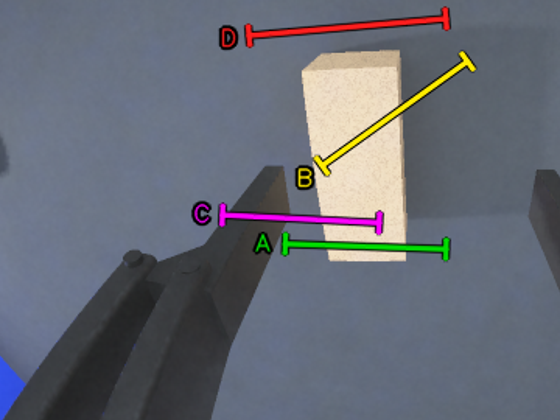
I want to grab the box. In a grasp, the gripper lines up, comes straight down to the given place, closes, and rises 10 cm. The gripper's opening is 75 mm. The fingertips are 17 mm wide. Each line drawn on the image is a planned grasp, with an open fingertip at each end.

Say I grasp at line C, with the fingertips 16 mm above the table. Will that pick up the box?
No
